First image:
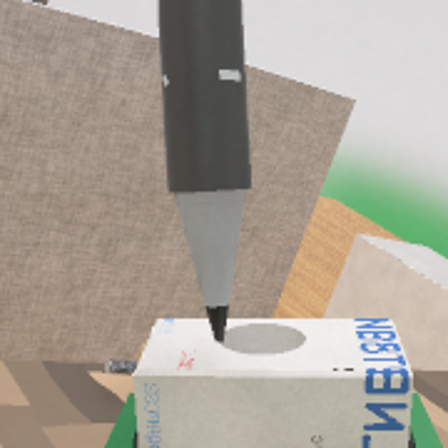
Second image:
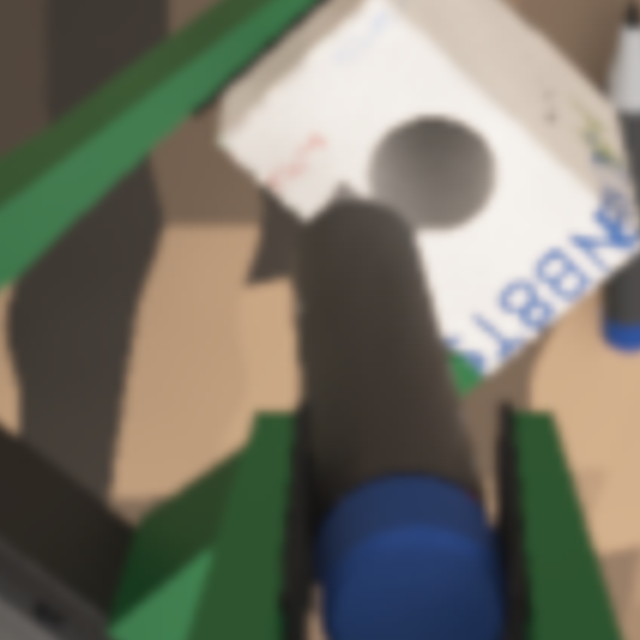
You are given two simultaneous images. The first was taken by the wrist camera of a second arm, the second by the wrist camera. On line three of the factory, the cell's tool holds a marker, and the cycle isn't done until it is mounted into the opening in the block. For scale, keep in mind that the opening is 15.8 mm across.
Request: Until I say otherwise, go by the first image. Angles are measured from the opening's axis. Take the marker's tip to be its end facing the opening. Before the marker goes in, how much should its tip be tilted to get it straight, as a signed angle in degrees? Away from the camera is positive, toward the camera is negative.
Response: +10°
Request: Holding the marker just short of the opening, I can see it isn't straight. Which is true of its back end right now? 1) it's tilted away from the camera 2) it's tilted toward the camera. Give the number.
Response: 1
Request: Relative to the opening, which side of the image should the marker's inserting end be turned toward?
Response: Left
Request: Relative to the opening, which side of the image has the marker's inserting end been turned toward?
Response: Right
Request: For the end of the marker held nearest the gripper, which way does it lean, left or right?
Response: left
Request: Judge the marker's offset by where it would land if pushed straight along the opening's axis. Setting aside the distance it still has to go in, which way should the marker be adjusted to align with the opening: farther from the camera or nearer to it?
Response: Farther
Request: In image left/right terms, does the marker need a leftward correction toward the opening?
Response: No
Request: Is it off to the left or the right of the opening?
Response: left
